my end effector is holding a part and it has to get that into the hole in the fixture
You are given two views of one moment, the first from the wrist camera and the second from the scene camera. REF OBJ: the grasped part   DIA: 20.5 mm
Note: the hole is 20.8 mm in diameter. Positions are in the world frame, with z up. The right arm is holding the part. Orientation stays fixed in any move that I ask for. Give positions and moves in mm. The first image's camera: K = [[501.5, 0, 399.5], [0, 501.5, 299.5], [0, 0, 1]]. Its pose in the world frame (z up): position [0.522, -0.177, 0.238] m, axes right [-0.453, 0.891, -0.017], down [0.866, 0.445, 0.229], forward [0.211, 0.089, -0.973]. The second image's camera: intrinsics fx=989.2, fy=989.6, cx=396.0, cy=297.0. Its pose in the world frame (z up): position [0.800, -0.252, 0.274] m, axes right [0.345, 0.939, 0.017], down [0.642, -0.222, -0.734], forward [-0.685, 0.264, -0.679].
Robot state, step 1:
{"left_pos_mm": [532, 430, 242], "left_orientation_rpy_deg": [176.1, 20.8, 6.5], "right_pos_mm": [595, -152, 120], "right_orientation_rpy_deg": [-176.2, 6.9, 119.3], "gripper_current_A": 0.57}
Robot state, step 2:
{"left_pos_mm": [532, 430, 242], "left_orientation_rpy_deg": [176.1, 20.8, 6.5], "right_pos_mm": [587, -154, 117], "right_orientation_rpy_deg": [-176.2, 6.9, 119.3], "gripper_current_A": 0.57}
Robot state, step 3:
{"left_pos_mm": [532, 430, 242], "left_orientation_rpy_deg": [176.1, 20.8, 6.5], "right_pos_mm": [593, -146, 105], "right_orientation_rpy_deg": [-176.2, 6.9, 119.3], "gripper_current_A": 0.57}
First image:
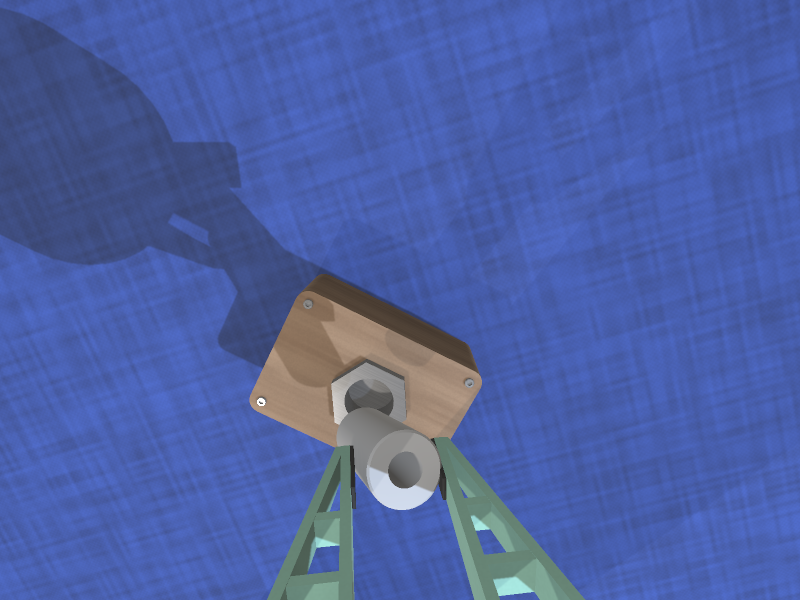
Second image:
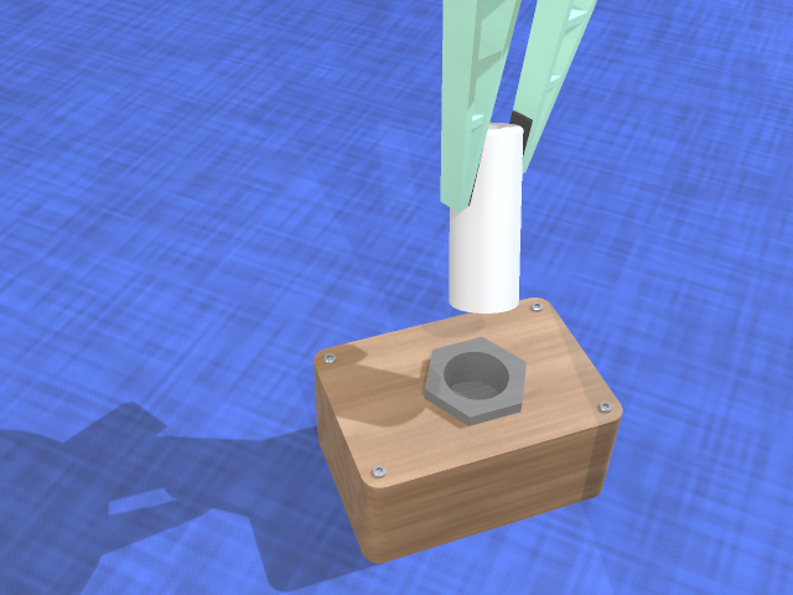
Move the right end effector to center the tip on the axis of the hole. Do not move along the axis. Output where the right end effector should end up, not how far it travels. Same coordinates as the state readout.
[594, -146, 105]
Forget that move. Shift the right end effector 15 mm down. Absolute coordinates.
[593, -146, 90]
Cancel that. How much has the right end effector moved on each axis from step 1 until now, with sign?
[-2, 6, -15]
